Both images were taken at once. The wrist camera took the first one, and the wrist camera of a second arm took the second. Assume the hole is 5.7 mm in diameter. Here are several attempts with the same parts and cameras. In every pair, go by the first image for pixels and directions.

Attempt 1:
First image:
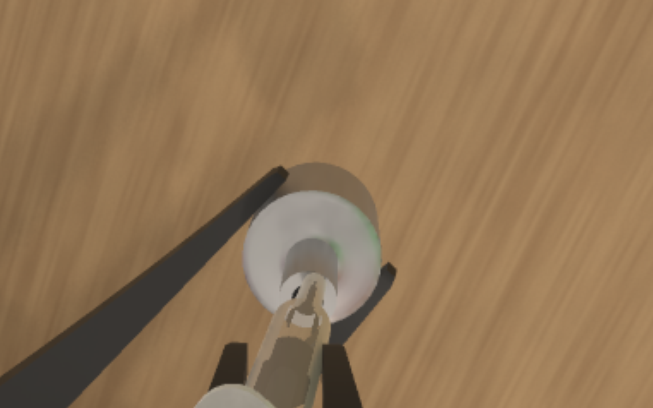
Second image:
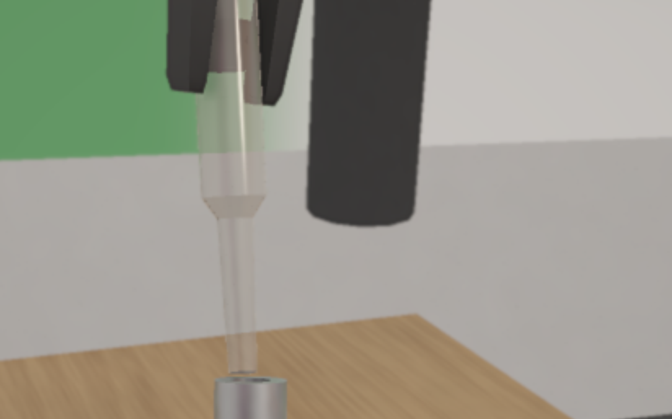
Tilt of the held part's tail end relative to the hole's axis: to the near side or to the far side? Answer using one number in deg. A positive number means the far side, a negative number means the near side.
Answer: -1
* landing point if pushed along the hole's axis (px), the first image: (314, 283)
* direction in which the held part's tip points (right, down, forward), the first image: [0.07, -0.13, 0.99]

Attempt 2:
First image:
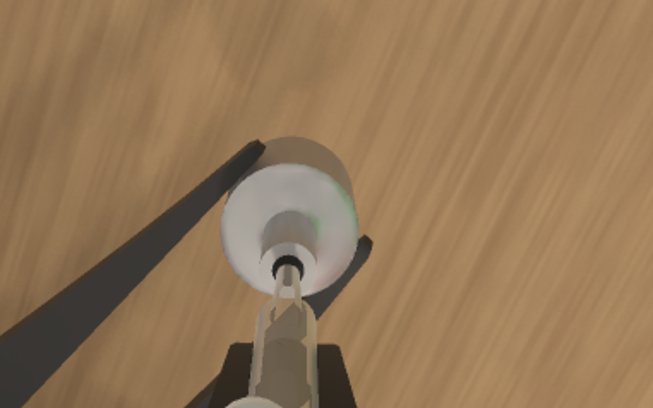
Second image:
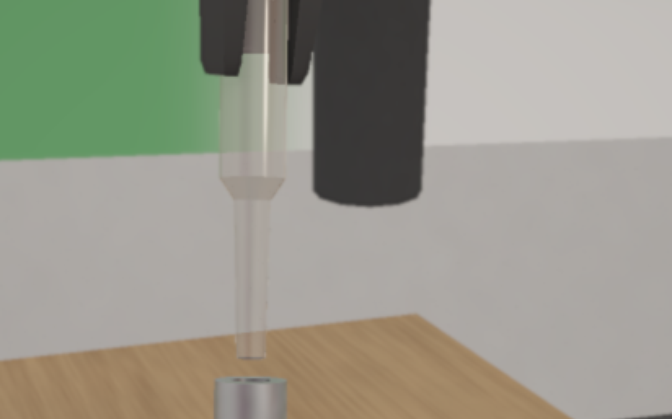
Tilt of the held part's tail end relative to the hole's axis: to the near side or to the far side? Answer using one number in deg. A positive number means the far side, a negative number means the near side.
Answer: 0
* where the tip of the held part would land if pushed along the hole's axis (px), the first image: (288, 270)
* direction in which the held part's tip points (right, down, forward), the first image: [-0.02, -0.17, 0.99]

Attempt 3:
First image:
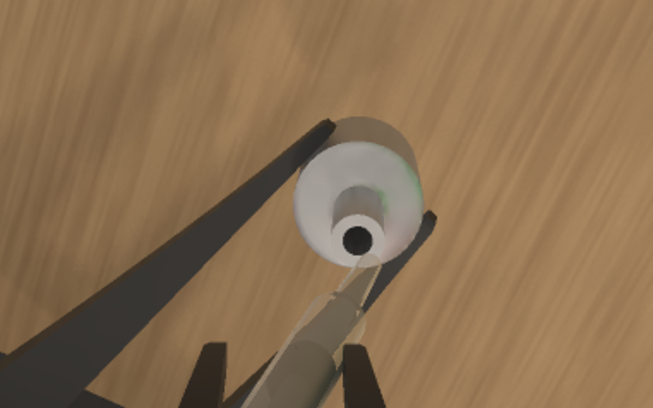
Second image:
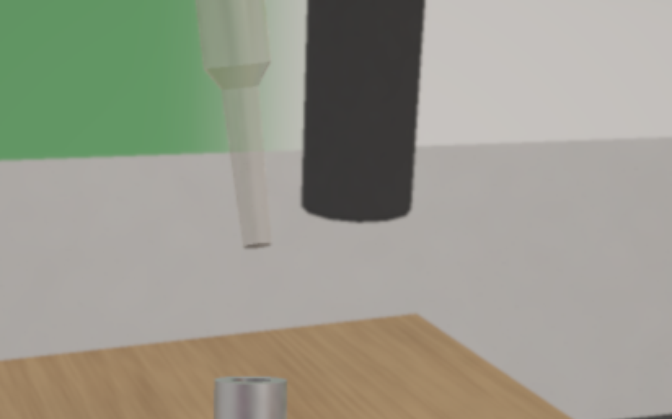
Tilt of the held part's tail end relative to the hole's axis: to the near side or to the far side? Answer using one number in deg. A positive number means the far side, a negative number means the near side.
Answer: 3
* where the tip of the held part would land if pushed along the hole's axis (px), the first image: (369, 234)
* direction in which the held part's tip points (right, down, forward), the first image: [0.23, -0.23, 0.95]

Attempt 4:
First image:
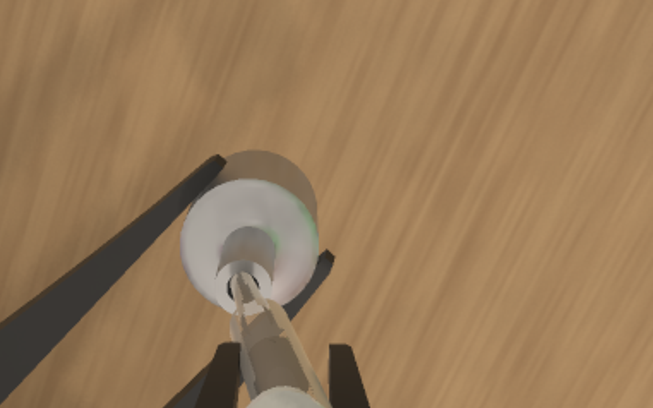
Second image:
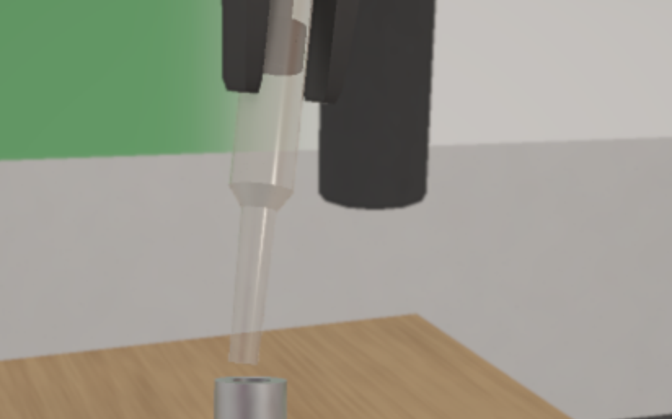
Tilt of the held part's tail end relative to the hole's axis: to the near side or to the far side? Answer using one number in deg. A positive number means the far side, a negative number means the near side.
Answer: -3
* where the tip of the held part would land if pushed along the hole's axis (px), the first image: (242, 279)
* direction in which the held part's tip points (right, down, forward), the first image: [-0.18, -0.13, 0.97]

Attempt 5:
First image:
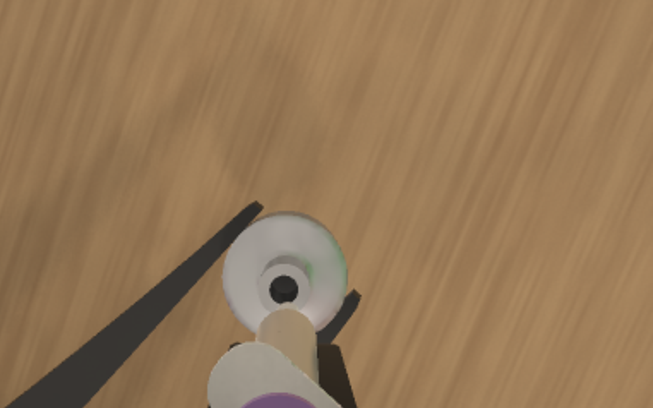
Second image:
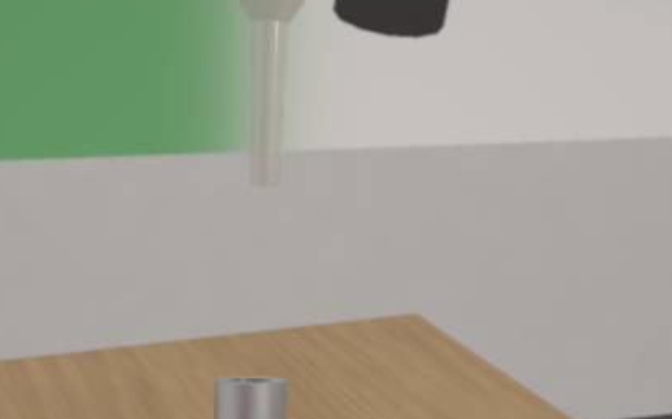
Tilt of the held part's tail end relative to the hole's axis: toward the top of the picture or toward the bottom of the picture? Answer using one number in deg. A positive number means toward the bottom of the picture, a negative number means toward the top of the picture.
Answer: 2
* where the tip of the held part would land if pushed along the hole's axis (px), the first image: (289, 297)
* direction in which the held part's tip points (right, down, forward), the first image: [-0.03, 0.01, 1.00]

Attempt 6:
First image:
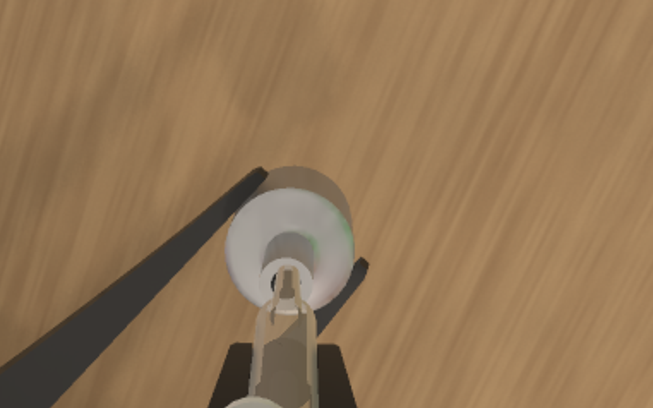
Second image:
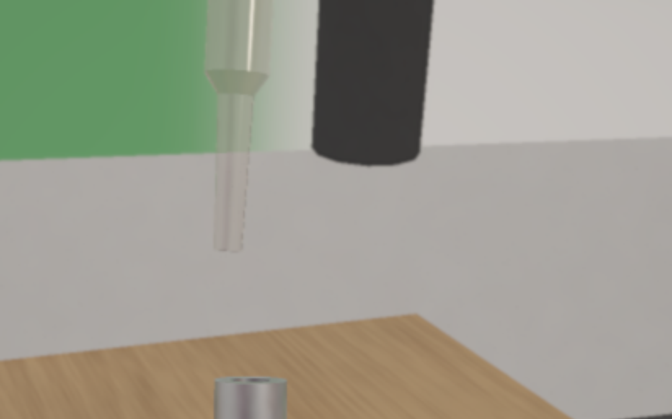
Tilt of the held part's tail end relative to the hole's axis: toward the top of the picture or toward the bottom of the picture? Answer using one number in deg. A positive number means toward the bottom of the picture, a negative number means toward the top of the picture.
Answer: 3
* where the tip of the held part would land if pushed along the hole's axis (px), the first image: (290, 251)
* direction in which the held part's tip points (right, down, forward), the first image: [-0.02, -0.17, 0.99]
